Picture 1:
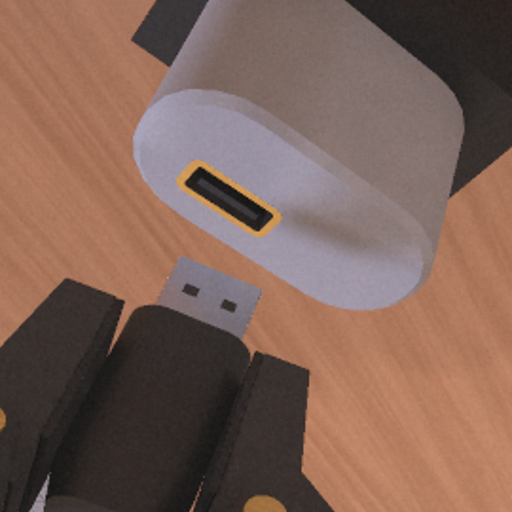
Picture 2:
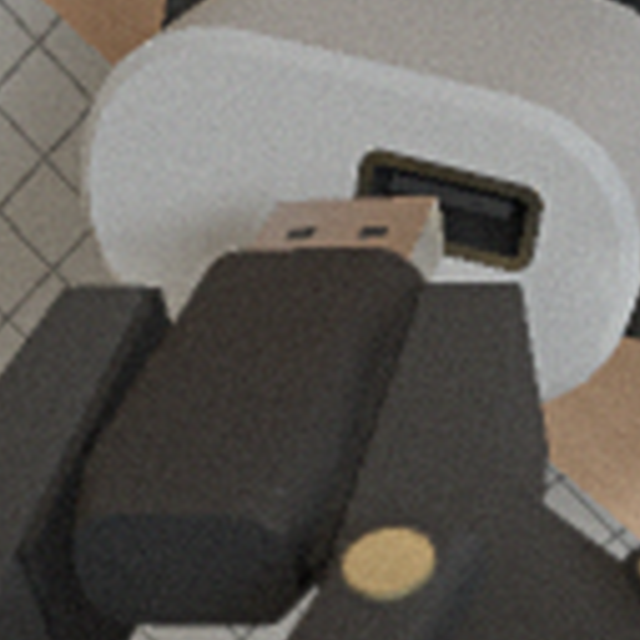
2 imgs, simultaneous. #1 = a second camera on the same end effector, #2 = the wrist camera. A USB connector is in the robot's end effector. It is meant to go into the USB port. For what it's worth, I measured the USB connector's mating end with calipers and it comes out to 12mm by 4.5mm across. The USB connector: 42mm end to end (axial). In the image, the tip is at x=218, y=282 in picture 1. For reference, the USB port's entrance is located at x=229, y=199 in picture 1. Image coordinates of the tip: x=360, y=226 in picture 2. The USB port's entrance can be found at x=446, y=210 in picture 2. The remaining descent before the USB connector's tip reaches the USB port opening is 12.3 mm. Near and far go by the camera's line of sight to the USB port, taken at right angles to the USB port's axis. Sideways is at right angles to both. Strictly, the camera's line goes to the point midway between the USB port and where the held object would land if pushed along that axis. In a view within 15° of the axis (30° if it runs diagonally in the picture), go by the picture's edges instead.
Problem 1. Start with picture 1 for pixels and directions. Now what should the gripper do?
Swing the USB connector's rear end 6° to the far side, pivoting on its tip. Turn it 16° clockwise, as seen from its rear end. Move the USB connector 3 mm left and 3 mm to the near side. Then push it straight in.
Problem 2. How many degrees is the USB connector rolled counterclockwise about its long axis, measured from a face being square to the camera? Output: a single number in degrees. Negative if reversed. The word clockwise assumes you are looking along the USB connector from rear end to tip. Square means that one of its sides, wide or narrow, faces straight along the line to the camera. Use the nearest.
2
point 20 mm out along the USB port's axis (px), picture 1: x=185, y=299
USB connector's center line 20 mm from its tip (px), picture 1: x=170, y=383
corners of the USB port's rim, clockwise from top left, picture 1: x=199, y=165, x=275, y=215, x=257, y=232, x=182, y=184
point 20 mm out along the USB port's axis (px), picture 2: x=376, y=312
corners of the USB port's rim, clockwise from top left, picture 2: x=374, y=161, x=530, y=200, x=518, y=260, x=364, y=221
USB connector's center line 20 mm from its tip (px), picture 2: x=286, y=366
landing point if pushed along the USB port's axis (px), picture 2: x=405, y=169
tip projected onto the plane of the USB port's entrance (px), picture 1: x=243, y=222
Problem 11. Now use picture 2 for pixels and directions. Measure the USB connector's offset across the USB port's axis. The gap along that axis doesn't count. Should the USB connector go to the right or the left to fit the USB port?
It should go to the right.
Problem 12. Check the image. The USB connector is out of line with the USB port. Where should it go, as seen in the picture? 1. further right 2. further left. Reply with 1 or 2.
1
